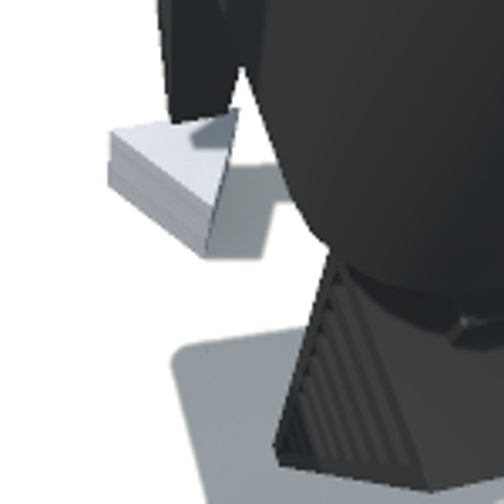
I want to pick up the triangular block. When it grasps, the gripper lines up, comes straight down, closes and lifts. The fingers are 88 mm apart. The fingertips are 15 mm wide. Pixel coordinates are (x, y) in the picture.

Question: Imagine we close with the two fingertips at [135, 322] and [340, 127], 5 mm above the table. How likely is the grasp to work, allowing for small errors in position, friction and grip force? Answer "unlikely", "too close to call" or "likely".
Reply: too close to call
